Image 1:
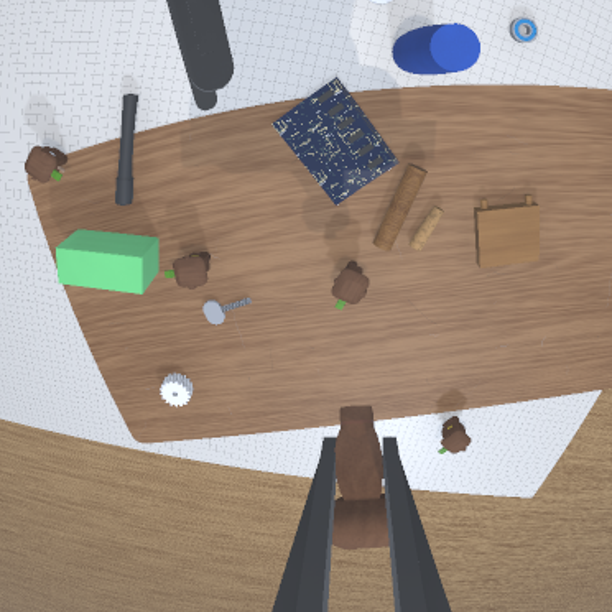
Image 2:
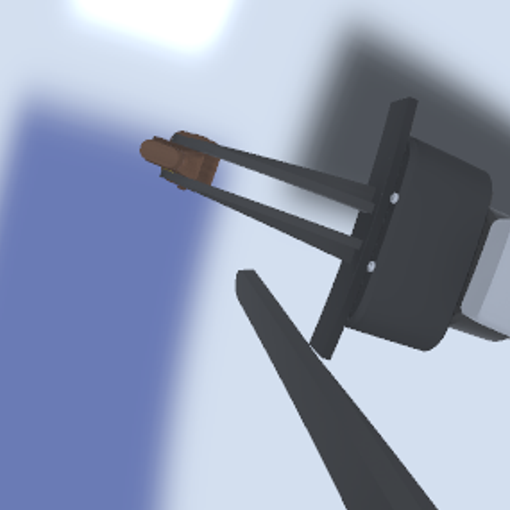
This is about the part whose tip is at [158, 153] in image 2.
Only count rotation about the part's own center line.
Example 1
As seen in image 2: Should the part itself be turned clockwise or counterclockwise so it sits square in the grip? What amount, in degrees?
counterclockwise, 2.8°
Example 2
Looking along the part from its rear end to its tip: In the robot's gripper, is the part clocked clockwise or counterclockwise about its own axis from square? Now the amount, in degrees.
counterclockwise, 2.8°
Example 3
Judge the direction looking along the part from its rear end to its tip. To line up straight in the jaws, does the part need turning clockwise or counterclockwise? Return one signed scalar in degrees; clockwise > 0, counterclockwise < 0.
2.8
